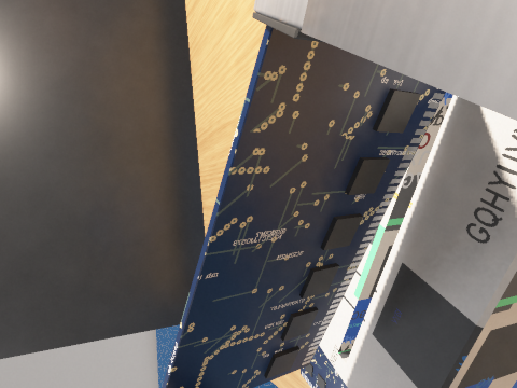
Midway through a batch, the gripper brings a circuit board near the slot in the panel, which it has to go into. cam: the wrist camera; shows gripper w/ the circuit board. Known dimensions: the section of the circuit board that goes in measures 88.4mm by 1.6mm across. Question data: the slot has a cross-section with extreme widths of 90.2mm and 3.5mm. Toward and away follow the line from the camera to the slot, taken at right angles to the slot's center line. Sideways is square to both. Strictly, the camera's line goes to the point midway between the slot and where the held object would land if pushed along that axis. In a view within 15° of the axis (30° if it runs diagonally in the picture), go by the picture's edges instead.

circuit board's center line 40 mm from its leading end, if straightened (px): x=217, y=261
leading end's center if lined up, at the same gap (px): x=367, y=238
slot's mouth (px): x=389, y=235
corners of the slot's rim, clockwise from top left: x=450, y=56, x=467, y=60, x=346, y=362, x=338, y=351
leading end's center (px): x=367, y=241
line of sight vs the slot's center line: 43.5°

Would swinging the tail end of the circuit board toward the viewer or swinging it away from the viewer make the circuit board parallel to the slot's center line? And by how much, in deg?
away, 9.7°

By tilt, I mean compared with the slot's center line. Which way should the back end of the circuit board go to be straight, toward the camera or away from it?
Away from the camera, by 9.7°.

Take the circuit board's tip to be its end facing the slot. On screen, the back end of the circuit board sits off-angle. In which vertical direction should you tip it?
Up

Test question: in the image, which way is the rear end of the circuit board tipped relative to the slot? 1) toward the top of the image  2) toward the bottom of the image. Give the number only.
2

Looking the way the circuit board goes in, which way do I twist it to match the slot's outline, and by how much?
Counterclockwise, 2.1°

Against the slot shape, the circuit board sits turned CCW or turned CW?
CW
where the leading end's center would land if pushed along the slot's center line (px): x=390, y=238
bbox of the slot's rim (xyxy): [338, 56, 467, 362]
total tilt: 9.8°
